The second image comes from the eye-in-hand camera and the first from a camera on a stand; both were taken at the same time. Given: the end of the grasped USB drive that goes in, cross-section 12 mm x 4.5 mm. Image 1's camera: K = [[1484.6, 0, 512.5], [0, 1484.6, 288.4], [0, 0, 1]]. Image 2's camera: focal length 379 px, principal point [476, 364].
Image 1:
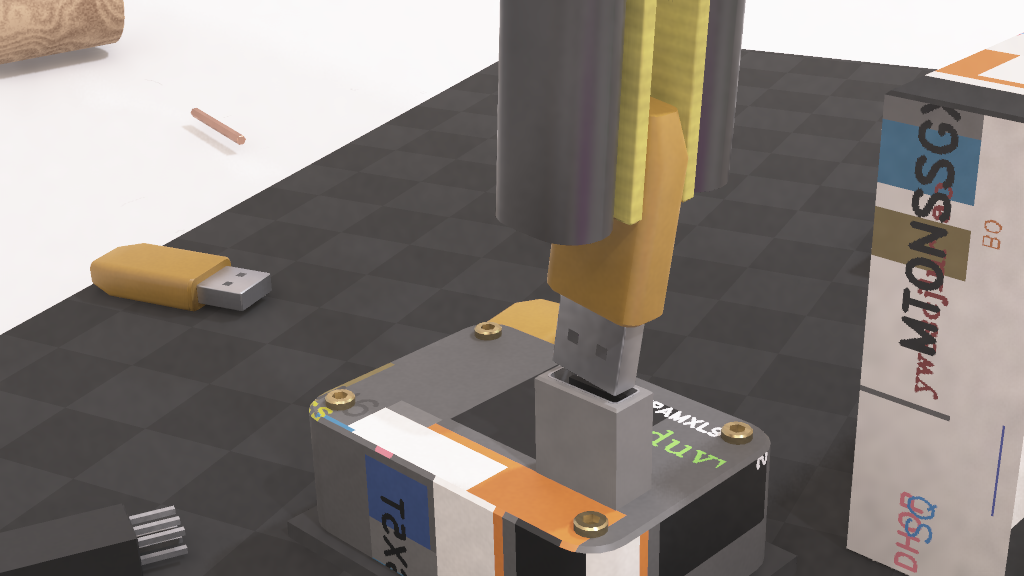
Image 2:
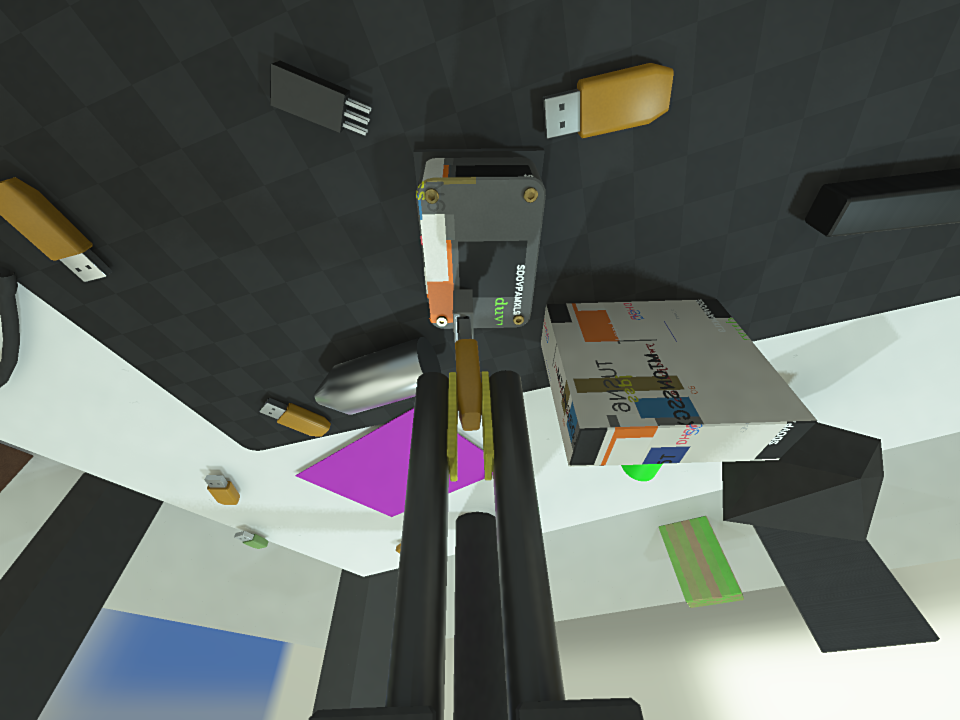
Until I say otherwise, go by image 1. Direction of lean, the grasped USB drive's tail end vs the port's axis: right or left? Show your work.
Tip at [592, 374]
20 mm back along its center line: [611, 248]
If it were straight, that would be at [592, 243]
The difference has a component of 18.2 px right
At about 7.4 px/mm, that's 18.2 / 7.4 = 2.5 mm
Its tail end leans asin(2.5 / 20) = 7° that way, so its tip points left
Final answer: Right

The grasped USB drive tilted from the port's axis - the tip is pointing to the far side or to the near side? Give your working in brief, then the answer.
If it were straight, the grasped USB drive would be seen about 62° from end-on
It's seen about 59° from end-on
Its tail end leans 62 - 59 = 3° to the near side, so its tip points to the far side
Final answer: Far side
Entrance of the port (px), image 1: [593, 383]
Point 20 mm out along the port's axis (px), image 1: [593, 252]
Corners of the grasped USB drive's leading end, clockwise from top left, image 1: [551, 361], [572, 352], [635, 387], [614, 397]
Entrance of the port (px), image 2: [463, 328]
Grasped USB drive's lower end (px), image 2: [464, 329]
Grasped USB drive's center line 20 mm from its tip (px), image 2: [467, 369]
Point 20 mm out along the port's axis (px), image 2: [463, 364]
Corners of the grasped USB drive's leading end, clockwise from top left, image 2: [458, 318], [470, 318], [470, 339], [459, 339]
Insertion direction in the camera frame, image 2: [-0.03, -0.70, 0.71]
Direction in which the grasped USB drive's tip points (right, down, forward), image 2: [-0.07, -0.79, 0.61]
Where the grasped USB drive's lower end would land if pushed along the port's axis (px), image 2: [464, 327]
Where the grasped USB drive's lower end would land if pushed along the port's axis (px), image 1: [592, 380]

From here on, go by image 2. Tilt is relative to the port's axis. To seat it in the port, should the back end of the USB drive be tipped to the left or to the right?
left

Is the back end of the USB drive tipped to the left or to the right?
right
